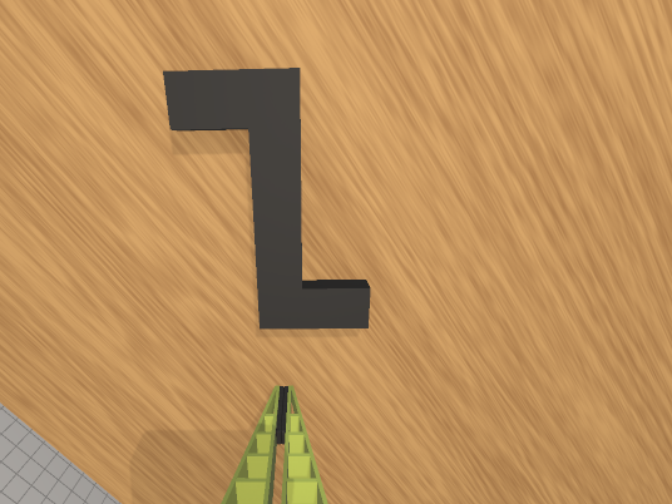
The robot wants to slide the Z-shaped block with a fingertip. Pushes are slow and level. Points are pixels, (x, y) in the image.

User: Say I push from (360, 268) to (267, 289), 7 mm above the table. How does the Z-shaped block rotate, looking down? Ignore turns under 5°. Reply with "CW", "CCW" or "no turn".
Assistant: CW

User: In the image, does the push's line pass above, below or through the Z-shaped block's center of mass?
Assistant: Below it

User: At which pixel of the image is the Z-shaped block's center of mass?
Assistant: (278, 212)

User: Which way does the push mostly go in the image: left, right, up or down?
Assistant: left
